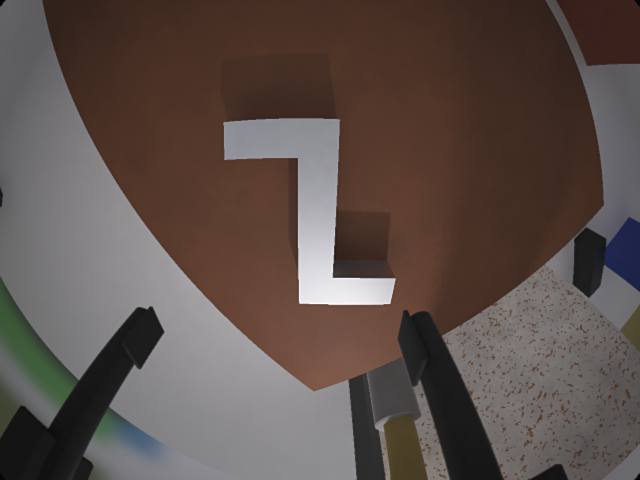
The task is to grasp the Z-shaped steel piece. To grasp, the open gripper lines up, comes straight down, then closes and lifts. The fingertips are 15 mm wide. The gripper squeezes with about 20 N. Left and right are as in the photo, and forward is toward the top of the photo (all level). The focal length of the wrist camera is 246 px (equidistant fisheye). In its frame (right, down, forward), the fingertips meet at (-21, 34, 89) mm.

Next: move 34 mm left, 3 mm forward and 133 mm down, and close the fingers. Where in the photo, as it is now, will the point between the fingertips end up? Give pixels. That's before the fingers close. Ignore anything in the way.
(259, 216)

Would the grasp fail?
Yes
